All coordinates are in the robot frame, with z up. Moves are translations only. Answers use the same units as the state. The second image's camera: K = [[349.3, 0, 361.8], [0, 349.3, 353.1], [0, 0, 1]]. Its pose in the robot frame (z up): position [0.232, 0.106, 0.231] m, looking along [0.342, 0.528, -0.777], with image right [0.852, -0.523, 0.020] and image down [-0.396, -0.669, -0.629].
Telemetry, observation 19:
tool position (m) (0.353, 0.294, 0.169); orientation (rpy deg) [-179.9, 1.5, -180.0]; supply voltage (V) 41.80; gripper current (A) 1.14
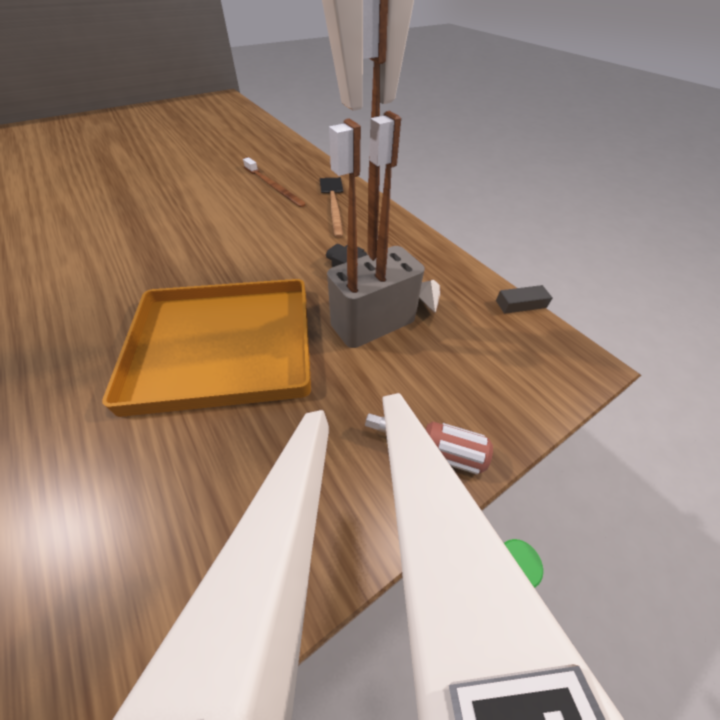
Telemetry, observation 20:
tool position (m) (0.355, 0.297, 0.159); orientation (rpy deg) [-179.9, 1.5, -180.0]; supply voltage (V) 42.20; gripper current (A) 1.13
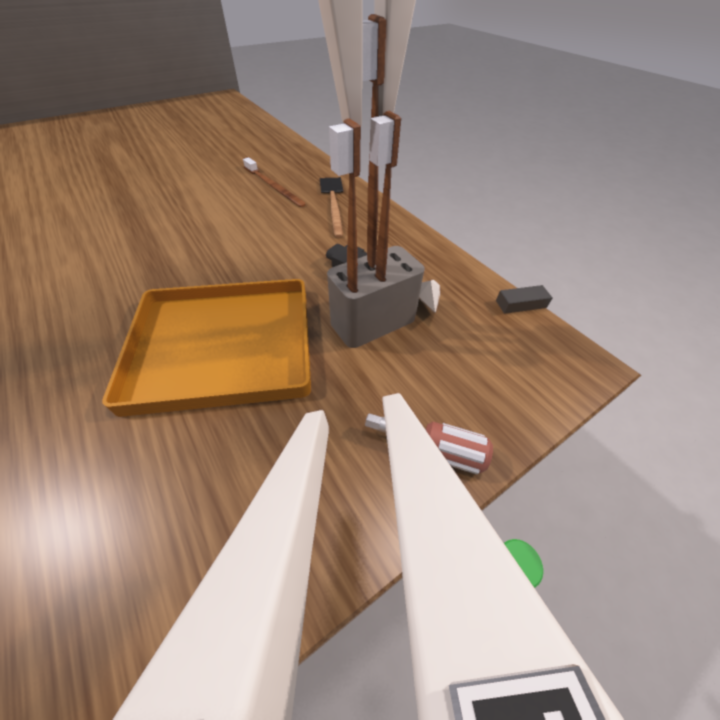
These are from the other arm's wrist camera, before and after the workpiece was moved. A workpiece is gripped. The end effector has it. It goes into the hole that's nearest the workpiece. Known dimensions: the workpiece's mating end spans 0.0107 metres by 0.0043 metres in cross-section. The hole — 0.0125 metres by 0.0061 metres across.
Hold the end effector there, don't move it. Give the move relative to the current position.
(0.000, 0.000, 0.000)

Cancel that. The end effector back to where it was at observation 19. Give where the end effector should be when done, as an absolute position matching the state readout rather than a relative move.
(0.353, 0.294, 0.169)

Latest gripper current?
1.13 A
